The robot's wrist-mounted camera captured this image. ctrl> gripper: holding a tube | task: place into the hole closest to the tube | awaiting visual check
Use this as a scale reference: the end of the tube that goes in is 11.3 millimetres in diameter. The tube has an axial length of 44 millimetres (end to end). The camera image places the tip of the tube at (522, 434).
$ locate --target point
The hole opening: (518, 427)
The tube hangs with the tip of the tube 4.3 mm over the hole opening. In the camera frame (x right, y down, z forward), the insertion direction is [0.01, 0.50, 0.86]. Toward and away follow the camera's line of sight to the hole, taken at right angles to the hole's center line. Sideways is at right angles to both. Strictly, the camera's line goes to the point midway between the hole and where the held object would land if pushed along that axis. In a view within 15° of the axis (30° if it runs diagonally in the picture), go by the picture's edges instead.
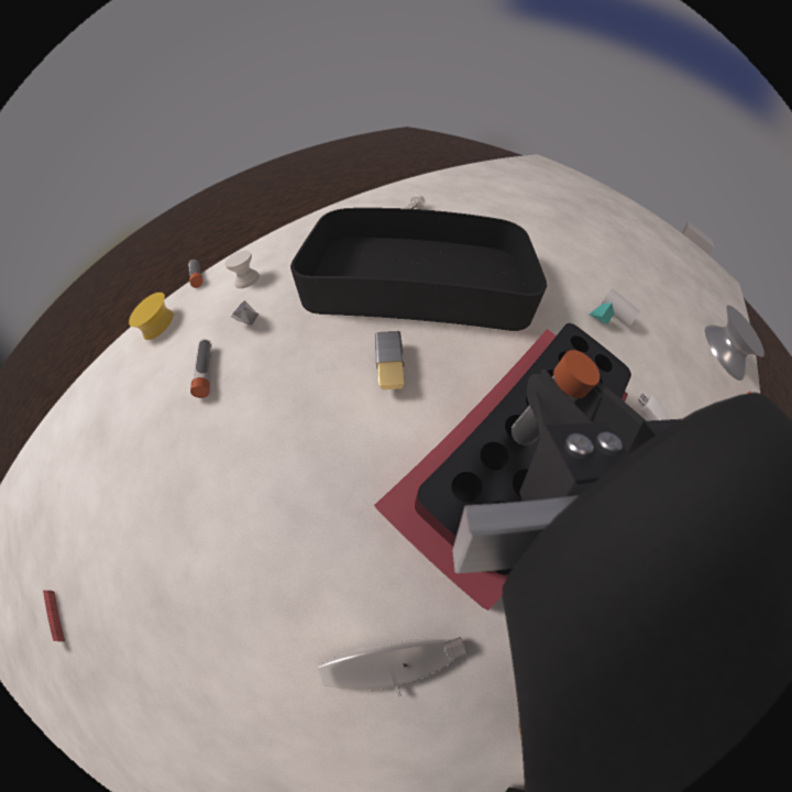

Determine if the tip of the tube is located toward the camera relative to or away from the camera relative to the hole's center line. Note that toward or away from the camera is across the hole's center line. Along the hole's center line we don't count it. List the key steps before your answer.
Tip at (522, 434), hole at (518, 427)
Gap along the axis ≈ 4.3 mm
Pushed straight in, it lands at (519, 438)
Its miss has a component of 7.6 px toward the camera
Scale that way ≈ 2.0 px/mm
Offset = 7.6 / 2.0 = 3.8 mm
Answer: toward
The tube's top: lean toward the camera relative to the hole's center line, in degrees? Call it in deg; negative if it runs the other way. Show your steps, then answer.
If it were straight, the tube would be seen about 32° from end-on
It's seen about 40° from end-on
Its top leans 40 - 32 = 8° away from the camera, so its tip points toward the camera
Answer: -8
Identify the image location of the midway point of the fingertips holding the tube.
(557, 383)
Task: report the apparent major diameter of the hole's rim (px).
28
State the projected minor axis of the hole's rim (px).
24
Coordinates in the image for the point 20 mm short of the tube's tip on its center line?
(546, 408)
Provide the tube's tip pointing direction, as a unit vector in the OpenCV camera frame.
[-0.11, 0.56, 0.82]
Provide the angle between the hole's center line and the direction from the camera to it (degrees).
32
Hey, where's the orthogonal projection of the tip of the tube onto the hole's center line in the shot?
(521, 423)
